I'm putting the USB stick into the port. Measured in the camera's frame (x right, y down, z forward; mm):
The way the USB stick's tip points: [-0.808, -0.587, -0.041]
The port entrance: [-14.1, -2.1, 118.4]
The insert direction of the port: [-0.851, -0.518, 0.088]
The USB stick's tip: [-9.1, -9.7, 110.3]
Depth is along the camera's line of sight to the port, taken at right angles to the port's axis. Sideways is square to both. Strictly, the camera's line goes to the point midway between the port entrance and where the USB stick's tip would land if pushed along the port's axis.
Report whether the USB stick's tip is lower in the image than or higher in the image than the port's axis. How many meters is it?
higher, 0.0090 m
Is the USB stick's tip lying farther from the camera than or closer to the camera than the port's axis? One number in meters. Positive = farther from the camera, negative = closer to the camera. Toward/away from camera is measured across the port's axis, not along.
-0.0081
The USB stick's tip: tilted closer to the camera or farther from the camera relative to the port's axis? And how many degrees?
closer, 7°
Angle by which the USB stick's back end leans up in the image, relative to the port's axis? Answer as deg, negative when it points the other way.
-5
